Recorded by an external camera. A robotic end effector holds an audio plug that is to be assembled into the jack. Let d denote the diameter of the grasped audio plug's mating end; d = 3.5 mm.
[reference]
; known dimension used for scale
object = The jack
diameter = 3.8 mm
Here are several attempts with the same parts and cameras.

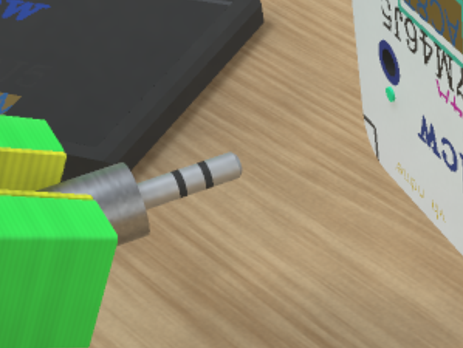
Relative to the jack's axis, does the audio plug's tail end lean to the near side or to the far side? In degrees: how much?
0 deg
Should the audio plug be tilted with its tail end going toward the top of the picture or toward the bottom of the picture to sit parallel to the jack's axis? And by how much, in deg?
0 deg

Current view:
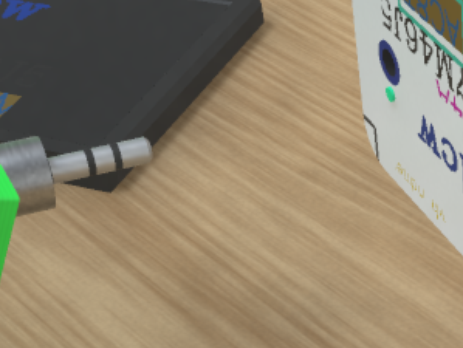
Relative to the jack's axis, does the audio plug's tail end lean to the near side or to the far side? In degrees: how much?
Far side, 1 deg
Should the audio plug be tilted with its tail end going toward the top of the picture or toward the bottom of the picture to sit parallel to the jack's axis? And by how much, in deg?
Down, 6 deg

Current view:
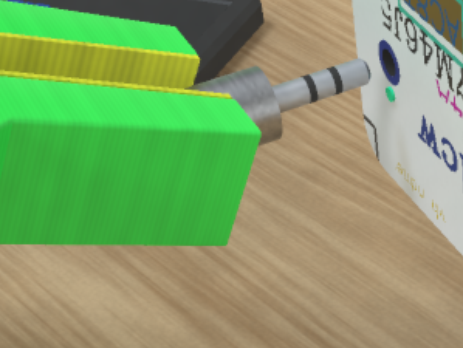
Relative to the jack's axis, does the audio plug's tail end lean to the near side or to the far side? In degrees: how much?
0 deg
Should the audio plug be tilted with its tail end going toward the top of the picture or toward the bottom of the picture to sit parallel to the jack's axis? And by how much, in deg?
0 deg

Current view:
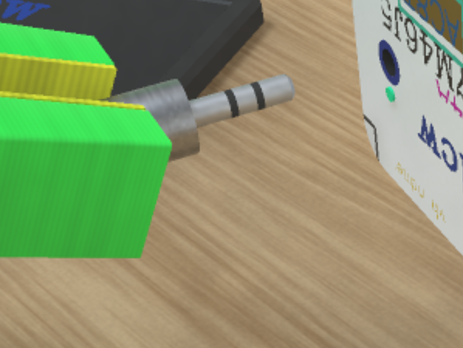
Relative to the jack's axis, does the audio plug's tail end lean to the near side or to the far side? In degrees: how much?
Far side, 3 deg
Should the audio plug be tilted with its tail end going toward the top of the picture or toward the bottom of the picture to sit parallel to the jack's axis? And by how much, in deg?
Down, 2 deg

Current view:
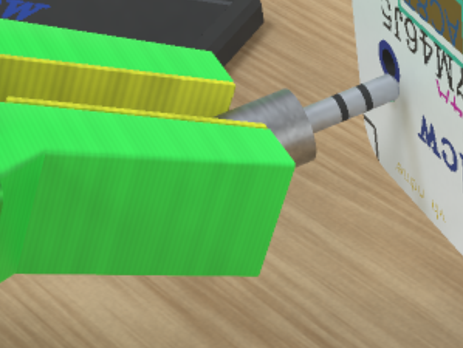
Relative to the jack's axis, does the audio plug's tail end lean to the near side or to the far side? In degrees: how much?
Near side, 1 deg
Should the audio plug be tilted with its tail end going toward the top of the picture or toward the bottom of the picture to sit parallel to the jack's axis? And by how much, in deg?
Up, 4 deg

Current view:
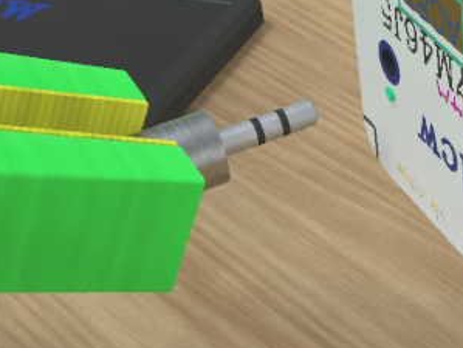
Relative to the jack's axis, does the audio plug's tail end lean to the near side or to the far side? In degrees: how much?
0 deg
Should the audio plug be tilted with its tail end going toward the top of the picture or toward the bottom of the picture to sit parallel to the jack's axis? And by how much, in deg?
Up, 1 deg

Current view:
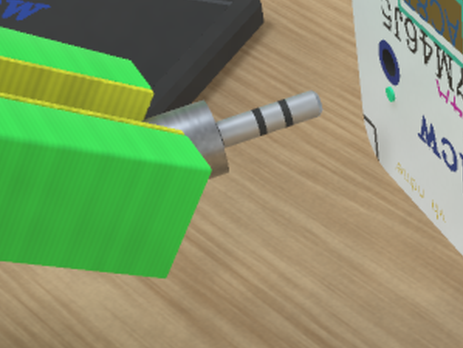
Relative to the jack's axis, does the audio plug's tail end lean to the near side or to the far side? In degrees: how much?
Far side, 7 deg
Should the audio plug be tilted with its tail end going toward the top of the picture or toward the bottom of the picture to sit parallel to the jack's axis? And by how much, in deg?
0 deg

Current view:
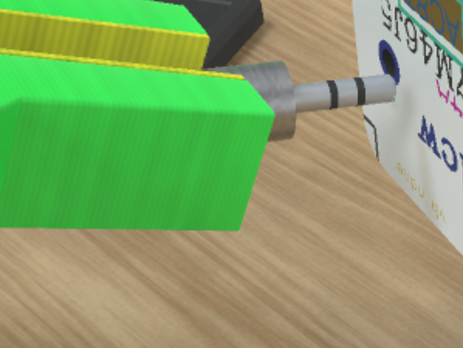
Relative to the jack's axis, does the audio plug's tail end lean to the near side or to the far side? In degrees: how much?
Far side, 2 deg
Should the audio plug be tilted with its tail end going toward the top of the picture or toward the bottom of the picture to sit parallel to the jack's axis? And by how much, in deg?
Down, 11 deg
